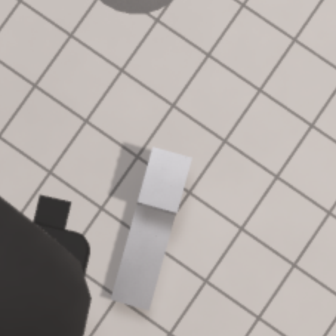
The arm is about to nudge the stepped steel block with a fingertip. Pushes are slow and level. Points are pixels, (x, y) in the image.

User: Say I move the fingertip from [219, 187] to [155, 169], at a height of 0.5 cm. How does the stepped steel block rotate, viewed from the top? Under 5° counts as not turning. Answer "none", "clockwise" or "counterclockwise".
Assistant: counterclockwise
